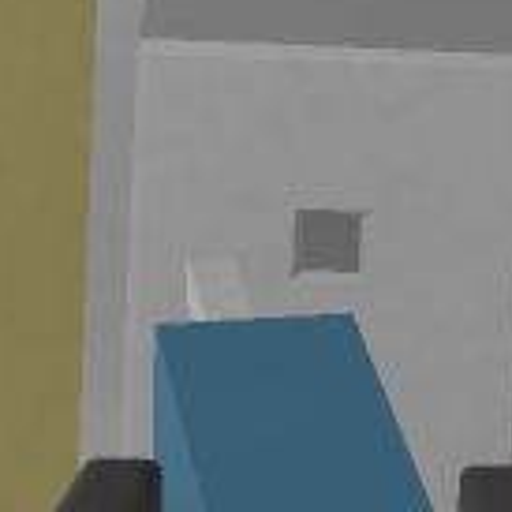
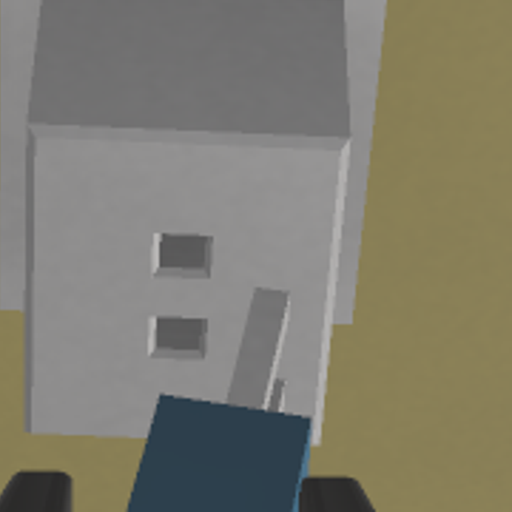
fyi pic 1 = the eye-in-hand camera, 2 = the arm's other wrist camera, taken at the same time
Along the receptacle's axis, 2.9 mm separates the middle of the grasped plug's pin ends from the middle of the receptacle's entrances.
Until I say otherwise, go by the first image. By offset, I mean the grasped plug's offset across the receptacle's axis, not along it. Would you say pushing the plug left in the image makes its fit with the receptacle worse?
Yes

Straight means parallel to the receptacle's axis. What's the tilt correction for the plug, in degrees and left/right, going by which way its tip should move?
10° right

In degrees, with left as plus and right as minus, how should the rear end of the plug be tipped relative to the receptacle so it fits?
+10°

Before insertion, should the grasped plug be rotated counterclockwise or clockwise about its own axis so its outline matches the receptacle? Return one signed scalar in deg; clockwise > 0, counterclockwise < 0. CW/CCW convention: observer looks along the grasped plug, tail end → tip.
2

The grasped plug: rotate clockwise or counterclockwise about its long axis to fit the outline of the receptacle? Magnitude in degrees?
2 deg clockwise

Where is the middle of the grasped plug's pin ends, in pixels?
(208, 350)

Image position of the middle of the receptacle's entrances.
(328, 317)

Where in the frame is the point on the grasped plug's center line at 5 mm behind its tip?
(229, 421)

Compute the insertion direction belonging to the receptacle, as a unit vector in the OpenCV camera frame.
[-0.01, -0.12, 0.99]

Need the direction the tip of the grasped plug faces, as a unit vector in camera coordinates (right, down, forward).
[-0.19, -0.18, 0.97]

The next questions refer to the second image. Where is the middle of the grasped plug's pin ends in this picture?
(269, 347)

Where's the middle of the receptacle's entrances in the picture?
(179, 297)

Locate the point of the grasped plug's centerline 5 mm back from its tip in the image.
(250, 430)

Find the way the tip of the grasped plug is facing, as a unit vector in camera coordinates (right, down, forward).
[0.18, -0.46, 0.87]

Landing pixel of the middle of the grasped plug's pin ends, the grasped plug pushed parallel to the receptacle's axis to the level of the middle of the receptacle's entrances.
(269, 299)

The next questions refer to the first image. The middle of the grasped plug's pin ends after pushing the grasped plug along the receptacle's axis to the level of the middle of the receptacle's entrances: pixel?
(211, 316)
